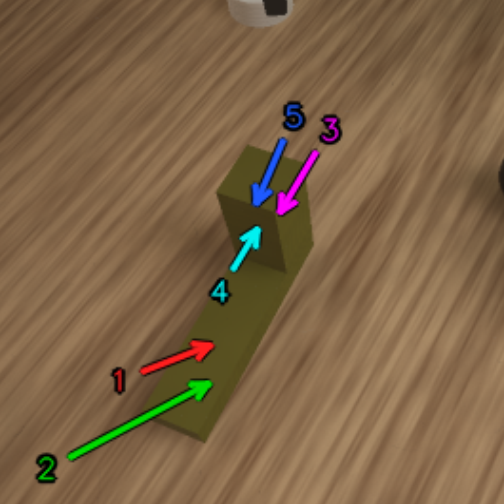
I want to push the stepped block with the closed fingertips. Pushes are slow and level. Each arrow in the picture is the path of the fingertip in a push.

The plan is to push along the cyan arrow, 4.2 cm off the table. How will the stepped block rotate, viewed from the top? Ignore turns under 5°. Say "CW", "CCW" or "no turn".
no turn
